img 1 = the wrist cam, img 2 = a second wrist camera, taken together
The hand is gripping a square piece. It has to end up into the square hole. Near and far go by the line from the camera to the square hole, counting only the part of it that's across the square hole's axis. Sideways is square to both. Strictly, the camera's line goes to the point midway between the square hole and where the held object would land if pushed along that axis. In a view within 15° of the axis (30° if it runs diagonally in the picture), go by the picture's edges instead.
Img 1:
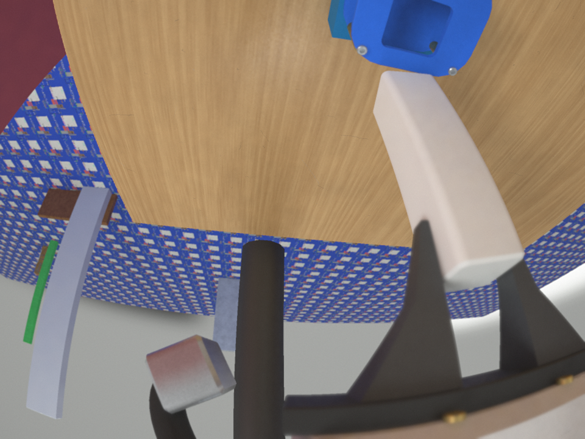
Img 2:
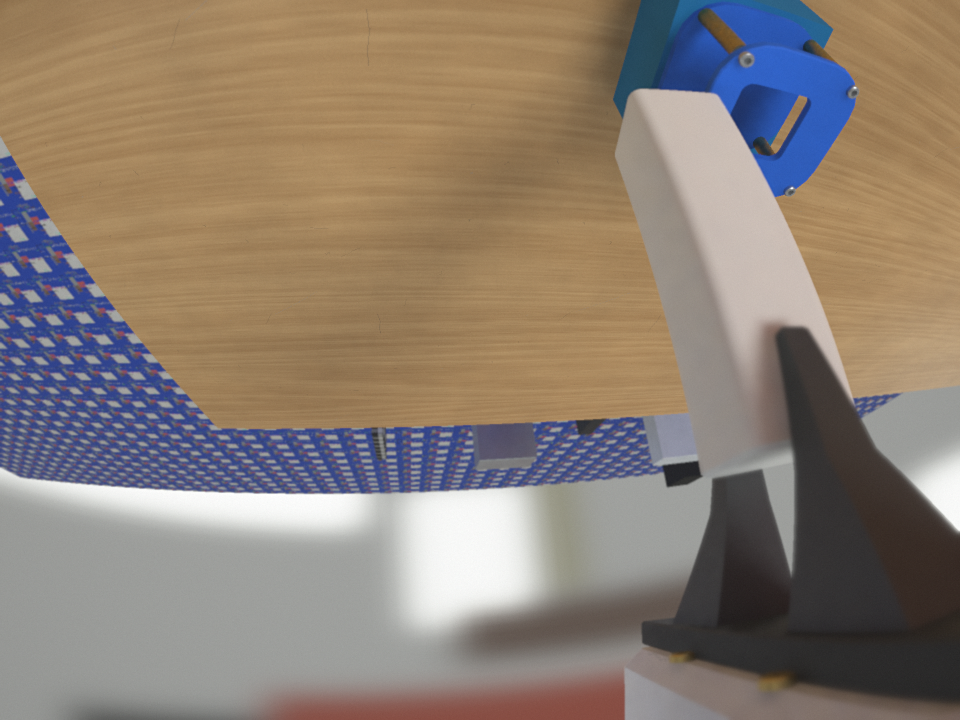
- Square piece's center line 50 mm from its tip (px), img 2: (739, 308)
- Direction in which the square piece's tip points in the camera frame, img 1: [-0.06, -0.85, 0.52]
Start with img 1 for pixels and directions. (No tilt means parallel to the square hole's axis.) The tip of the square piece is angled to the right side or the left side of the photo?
It is angled to the left side.
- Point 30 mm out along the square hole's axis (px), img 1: (448, 66)
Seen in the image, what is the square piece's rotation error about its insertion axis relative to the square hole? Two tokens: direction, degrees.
anticlockwise 6
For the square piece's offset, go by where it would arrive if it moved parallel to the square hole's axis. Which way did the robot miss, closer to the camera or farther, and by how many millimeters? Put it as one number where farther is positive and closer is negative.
+23.2 mm
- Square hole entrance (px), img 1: (417, 26)
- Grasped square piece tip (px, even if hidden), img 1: (402, 94)
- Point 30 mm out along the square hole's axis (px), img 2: (817, 208)
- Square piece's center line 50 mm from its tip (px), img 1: (447, 191)
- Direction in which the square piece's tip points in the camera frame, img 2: [-0.09, -0.91, 0.40]
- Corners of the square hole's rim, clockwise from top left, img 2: (745, 81), (814, 99), (777, 162), (711, 152)
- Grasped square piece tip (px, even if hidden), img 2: (665, 125)
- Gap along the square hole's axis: 2.8 mm
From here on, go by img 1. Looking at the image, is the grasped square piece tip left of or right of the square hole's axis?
Left
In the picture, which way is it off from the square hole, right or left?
left
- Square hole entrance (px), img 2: (763, 125)
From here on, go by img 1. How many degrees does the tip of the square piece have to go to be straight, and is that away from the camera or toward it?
3°, away from the camera
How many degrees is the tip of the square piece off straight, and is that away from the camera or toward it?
3°, toward the camera
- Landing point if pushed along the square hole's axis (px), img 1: (400, 90)
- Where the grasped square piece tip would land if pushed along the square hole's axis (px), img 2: (661, 118)
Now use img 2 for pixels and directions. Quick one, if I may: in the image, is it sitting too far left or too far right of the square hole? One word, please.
left
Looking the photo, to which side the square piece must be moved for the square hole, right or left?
Right
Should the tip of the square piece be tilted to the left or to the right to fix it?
The tip should be tilted to the left.
